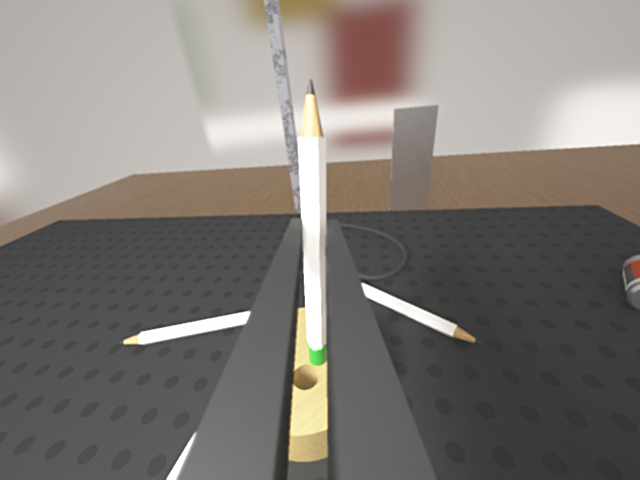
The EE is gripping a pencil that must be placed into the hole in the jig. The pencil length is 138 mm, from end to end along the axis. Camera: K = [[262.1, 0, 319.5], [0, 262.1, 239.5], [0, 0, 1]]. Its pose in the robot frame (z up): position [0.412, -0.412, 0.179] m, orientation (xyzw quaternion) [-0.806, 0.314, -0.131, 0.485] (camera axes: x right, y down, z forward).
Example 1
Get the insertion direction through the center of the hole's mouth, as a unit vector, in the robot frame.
[0.00, 0.00, -1.00]
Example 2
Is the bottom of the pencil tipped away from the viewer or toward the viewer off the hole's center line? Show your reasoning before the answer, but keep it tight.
If it were straight, the pencil would be seen about 36° from end-on
It's seen about 41° from end-on
Its upper end leans 41 - 36 = 5° away from the viewer, so its bottom points toward the viewer
Answer: Toward
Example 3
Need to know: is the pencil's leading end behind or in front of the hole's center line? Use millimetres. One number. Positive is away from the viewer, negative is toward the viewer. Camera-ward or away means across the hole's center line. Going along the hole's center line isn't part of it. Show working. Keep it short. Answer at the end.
Bottom at (317, 359), hole at (305, 376)
Gap along the axis ≈ 15.7 mm
Pushed straight in, it lands at (320, 376)
Its miss has a component of 2.8 px toward the viewer
Scale that way ≈ 1.55 px/mm
Offset = 2.8 / 1.55 = 1.8 mm
Answer: -1.8
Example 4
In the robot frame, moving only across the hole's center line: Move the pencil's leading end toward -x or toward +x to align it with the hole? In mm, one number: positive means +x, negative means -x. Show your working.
Move to the right ≈ -8.6 mm, along [0.88, -0.48, 0.00]
Move away from the viewer ≈ 1.8 mm, along [0.48, 0.88, 0.00]
x: -8.6 × 0.88 + 1.8 × 0.48 = -6.7 mm
Answer: -6.7
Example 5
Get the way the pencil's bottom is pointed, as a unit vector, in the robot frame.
[-0.12, -0.02, -0.99]
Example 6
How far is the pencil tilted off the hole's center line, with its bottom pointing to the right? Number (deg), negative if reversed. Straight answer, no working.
-5
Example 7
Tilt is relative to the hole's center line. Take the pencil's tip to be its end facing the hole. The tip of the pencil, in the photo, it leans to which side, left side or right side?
left
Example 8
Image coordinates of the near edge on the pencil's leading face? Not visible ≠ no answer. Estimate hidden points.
(319, 365)
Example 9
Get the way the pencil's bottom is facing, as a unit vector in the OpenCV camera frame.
[0.01, 0.91, 0.42]
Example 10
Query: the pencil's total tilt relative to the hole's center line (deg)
7 degrees
